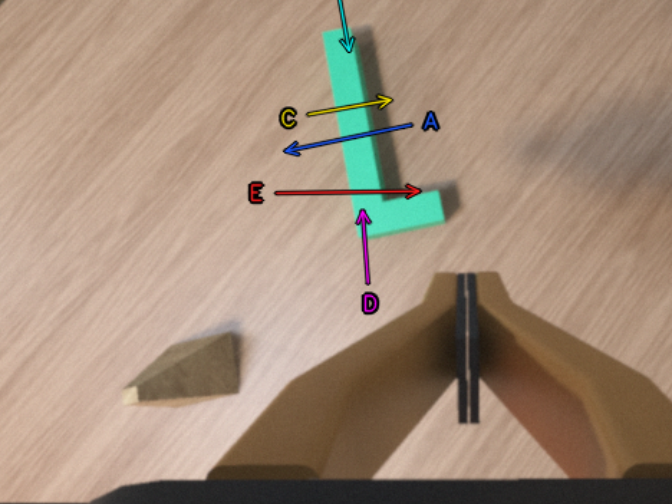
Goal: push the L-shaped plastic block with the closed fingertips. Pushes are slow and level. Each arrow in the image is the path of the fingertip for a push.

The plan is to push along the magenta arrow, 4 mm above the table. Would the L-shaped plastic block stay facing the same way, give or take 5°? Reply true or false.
true
